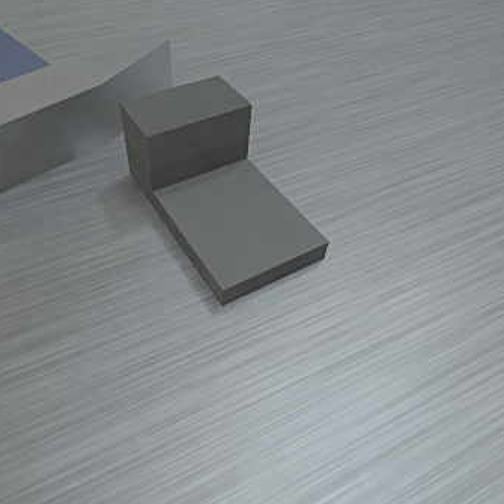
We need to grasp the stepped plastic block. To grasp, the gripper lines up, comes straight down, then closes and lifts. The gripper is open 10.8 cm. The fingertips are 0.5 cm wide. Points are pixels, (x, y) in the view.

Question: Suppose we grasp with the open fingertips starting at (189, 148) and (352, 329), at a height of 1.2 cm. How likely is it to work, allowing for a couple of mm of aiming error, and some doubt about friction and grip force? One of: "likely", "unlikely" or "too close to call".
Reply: unlikely
